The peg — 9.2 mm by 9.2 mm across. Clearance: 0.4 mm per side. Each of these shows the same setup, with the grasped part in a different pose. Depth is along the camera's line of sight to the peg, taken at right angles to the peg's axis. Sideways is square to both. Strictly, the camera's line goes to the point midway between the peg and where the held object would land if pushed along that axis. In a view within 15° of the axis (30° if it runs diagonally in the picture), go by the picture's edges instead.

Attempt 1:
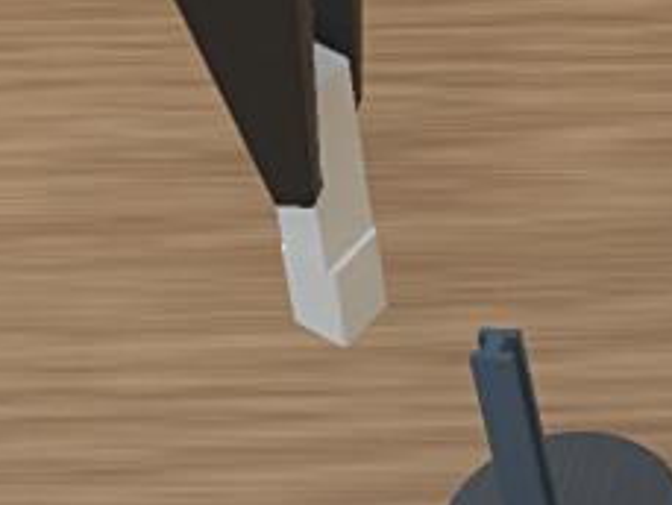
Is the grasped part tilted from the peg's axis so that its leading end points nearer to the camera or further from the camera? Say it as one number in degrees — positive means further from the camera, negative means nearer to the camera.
+7
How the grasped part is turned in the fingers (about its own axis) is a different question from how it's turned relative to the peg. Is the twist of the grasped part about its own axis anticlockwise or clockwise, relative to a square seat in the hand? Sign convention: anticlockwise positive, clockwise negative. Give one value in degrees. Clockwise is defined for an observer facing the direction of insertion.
-23
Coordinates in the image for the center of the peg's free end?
(494, 342)
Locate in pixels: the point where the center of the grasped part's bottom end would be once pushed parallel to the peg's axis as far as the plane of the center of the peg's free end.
(345, 327)

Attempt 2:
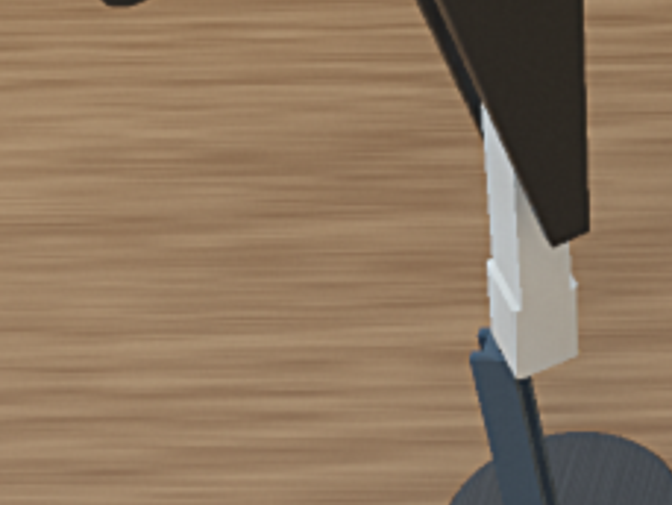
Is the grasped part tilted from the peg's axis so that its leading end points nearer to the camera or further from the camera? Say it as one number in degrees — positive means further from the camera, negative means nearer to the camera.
+10
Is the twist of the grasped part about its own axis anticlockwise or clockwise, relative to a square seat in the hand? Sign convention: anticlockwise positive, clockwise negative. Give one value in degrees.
0
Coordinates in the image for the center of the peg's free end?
(494, 342)
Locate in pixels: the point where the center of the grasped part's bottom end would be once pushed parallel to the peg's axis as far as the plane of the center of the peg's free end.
(538, 354)

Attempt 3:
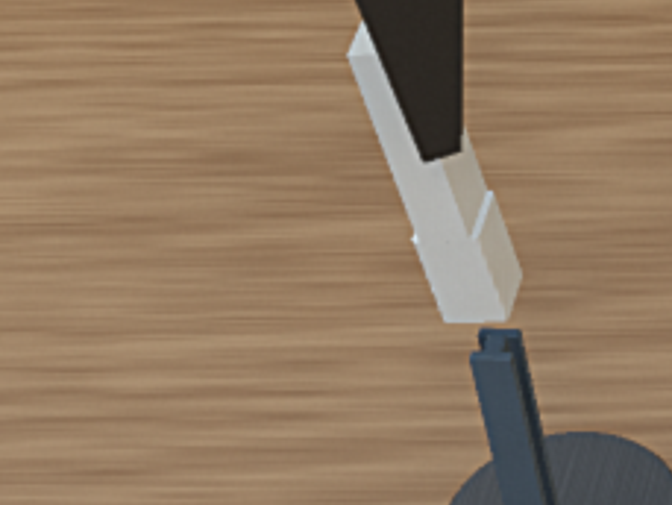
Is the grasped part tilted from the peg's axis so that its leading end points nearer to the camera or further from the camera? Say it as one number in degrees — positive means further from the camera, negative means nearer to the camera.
-2
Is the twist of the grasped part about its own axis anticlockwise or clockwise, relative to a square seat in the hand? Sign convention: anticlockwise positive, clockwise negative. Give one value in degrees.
-29
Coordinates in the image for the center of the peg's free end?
(494, 342)
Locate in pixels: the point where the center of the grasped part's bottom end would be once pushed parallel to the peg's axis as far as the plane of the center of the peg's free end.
(491, 331)

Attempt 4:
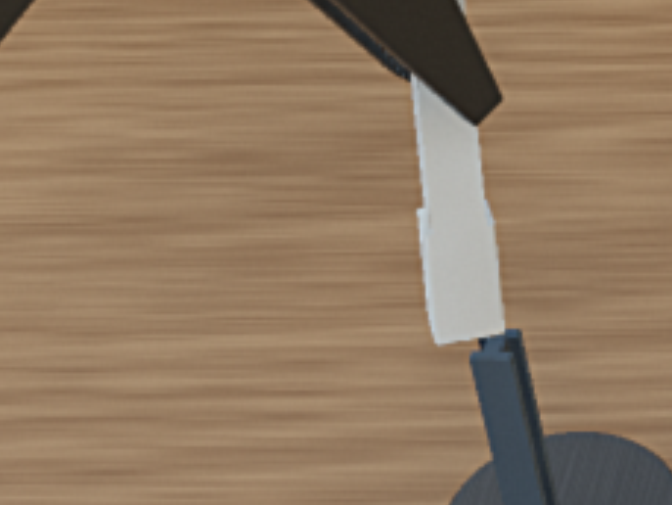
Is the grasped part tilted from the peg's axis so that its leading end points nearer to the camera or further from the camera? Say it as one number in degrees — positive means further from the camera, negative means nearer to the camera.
-19
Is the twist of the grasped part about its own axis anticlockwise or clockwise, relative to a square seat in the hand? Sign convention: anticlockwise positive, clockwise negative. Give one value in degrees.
-26
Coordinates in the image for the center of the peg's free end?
(494, 342)
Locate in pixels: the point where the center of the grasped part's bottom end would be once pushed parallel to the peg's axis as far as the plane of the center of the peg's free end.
(477, 372)

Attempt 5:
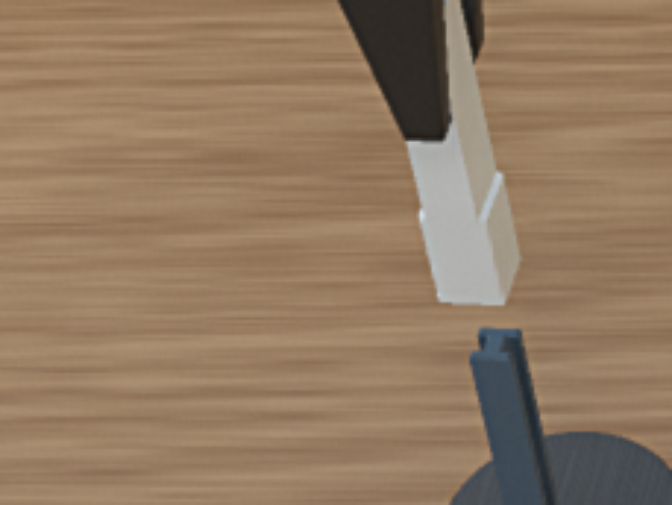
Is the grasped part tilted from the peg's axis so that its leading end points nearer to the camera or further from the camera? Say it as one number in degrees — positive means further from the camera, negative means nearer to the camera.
0
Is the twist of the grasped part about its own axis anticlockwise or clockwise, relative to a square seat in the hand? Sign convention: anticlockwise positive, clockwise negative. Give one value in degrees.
0
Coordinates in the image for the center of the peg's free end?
(494, 342)
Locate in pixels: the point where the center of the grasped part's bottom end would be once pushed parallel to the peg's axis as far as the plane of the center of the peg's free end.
(494, 342)

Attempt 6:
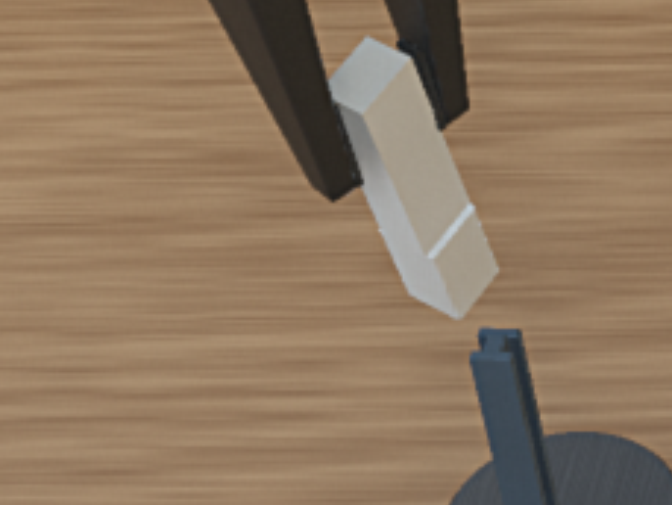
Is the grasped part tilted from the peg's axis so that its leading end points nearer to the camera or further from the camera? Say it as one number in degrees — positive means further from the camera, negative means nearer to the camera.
+12
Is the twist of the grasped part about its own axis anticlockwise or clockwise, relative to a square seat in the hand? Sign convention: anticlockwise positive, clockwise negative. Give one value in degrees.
+13
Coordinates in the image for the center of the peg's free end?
(494, 342)
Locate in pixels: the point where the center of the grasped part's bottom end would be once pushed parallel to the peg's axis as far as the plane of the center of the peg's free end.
(465, 327)

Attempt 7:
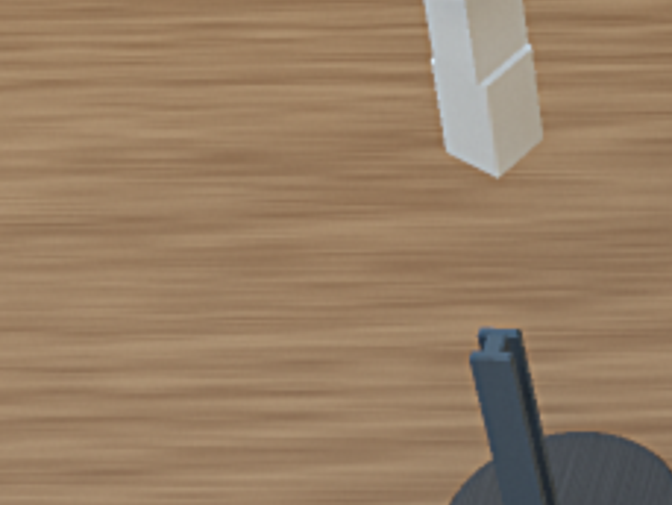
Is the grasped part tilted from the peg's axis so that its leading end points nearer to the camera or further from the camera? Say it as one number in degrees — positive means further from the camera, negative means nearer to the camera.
+2
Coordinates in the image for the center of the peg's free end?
(494, 342)
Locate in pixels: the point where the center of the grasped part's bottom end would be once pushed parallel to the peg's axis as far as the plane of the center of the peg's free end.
(537, 343)

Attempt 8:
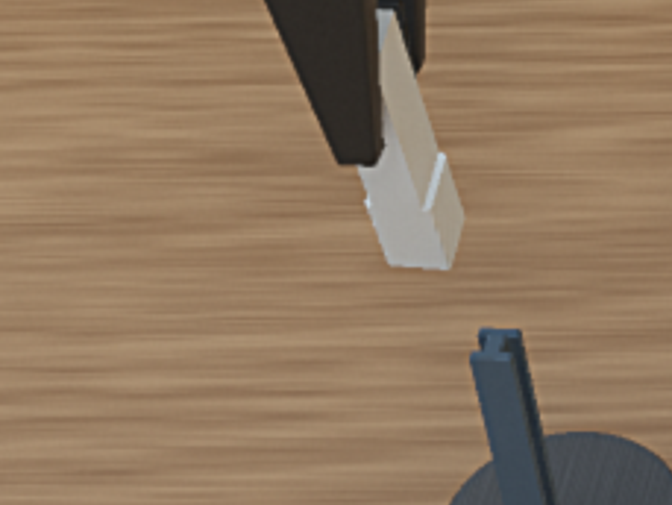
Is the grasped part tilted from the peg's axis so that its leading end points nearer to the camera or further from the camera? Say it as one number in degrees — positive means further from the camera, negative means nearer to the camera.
+13
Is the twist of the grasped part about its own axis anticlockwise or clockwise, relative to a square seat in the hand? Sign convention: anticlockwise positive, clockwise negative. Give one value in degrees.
0
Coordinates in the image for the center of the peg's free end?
(494, 342)
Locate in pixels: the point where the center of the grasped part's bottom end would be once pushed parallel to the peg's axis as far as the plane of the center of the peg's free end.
(432, 264)
